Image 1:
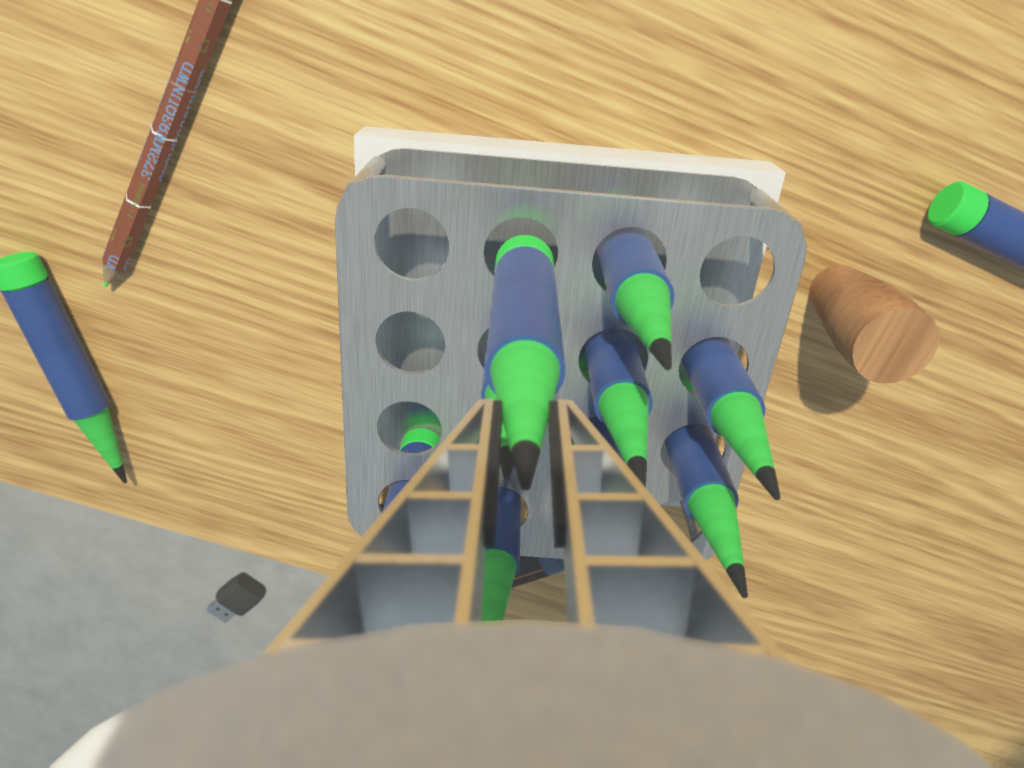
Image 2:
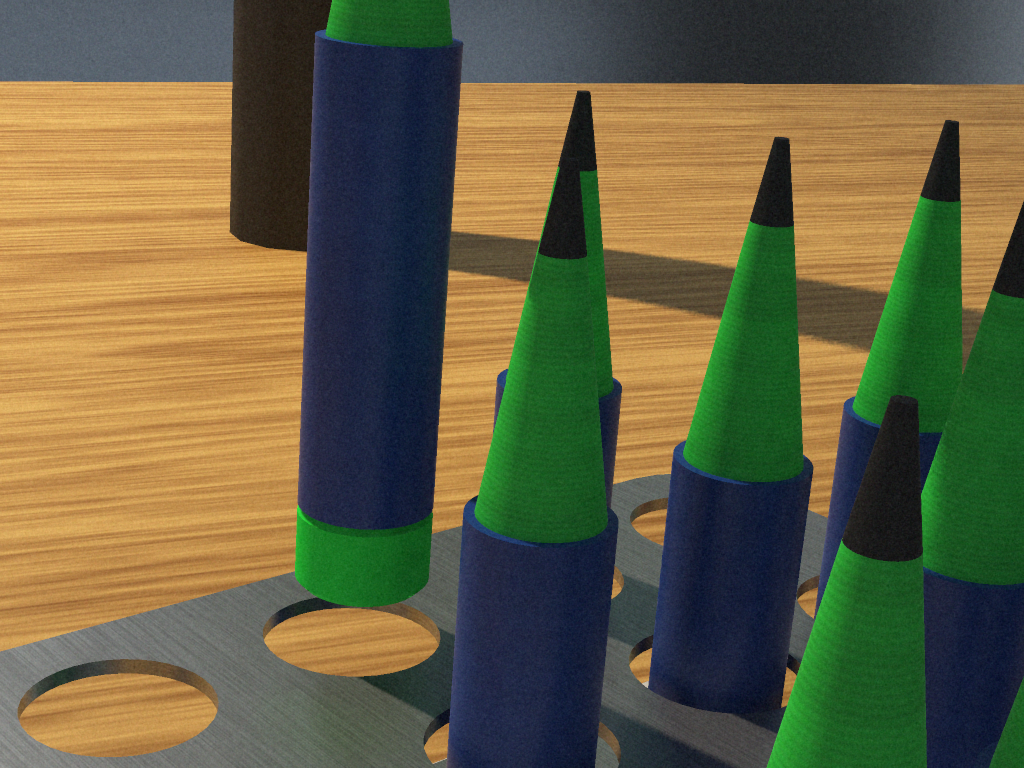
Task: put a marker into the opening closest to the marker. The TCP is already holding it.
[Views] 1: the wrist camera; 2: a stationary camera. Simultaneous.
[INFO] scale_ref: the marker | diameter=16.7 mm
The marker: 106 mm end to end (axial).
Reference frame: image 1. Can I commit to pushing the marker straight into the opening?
Yes. It's lined up and straight, so guide it straight in.
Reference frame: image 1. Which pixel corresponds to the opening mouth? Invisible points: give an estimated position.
(520, 254)
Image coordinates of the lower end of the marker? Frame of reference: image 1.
(524, 262)
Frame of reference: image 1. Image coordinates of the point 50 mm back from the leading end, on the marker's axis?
(525, 336)
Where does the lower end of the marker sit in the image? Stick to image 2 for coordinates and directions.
(361, 581)
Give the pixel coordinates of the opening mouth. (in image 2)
(352, 633)
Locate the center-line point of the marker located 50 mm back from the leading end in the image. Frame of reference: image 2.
(381, 187)
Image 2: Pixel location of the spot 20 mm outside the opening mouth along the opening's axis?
(358, 486)
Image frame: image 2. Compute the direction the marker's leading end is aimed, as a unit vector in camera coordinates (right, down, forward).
[-0.07, 0.95, 0.31]
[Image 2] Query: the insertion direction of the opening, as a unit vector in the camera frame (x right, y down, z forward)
[-0.07, 0.95, 0.31]
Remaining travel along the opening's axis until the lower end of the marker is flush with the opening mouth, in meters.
0.007 m
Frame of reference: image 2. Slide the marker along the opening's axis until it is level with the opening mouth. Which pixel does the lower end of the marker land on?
(359, 631)
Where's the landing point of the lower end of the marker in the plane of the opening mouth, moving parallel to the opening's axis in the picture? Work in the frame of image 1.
(524, 254)
